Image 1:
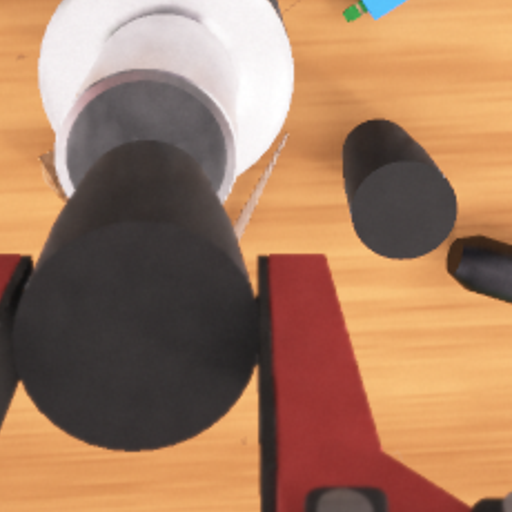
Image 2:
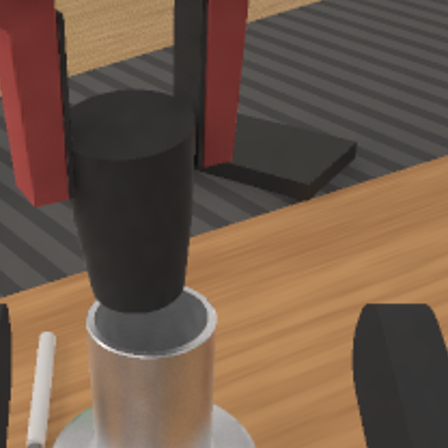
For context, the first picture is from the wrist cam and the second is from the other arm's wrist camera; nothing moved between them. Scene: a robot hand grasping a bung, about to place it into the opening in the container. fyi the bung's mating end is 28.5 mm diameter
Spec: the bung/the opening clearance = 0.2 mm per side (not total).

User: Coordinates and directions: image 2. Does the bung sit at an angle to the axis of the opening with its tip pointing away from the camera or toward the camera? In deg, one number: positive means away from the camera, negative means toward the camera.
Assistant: 5
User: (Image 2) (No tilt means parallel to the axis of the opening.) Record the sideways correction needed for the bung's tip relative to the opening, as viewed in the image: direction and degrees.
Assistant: Left, 2°
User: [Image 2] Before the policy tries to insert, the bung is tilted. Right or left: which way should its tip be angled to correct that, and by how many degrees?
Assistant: Left, 2 degrees
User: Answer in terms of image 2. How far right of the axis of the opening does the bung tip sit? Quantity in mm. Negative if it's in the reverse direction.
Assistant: -3
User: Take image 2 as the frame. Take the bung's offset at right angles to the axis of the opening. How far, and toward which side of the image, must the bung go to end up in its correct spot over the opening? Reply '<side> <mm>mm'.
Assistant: right 3mm
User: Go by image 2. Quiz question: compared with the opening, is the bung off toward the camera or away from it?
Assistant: Away from it
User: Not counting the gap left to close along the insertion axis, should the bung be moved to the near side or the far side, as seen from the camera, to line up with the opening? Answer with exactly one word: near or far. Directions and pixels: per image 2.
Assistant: near
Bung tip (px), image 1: (146, 205)
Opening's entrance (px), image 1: (146, 157)
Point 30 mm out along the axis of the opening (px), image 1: (127, 234)
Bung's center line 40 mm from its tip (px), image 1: (139, 319)
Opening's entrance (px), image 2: (151, 316)
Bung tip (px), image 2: (138, 283)
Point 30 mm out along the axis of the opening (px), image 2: (149, 211)
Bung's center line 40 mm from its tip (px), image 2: (127, 142)
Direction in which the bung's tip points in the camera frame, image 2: [0.08, 0.70, 0.71]
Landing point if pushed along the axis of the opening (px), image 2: (138, 304)
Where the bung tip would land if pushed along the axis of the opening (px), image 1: (149, 190)
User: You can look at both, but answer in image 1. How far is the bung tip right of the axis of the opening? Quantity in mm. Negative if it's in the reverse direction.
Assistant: 2
